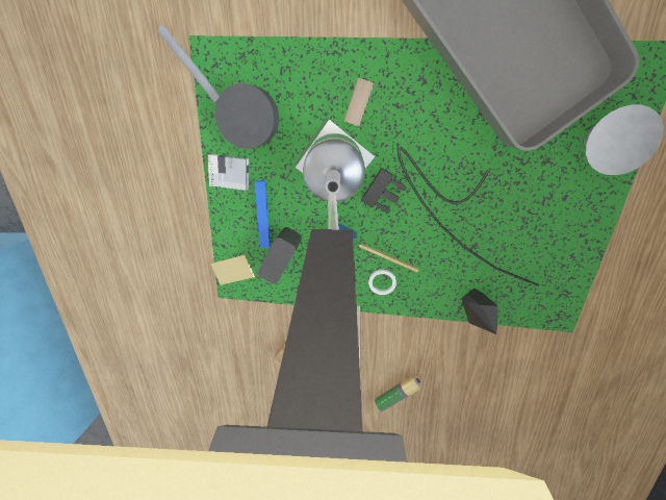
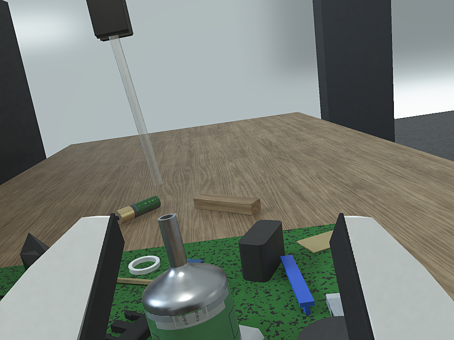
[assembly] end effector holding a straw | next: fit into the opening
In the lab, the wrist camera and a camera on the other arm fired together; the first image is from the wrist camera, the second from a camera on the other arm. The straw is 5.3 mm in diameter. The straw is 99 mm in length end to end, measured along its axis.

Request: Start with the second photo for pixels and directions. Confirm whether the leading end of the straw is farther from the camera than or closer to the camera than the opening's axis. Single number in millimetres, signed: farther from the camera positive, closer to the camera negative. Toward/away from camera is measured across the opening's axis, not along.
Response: +1
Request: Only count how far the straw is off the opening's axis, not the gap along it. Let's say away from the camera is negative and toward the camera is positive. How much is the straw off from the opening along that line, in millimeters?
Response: -1 mm
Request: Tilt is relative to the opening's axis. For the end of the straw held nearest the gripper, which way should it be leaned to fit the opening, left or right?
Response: right
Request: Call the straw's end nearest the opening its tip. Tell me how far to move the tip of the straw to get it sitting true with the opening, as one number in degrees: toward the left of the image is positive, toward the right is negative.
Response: 2°
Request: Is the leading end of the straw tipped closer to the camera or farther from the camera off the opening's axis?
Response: farther
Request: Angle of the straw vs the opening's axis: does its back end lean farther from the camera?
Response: no
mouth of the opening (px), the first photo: (332, 186)
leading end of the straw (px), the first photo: (332, 196)
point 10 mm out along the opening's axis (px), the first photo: (332, 190)
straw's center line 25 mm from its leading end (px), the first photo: (332, 206)
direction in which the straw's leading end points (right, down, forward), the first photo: [0.01, -0.39, 0.92]
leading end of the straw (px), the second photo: (158, 184)
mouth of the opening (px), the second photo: (166, 216)
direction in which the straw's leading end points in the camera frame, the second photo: [0.24, 0.94, 0.24]
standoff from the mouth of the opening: 21 mm
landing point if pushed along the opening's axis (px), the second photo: (166, 216)
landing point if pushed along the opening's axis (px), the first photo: (332, 188)
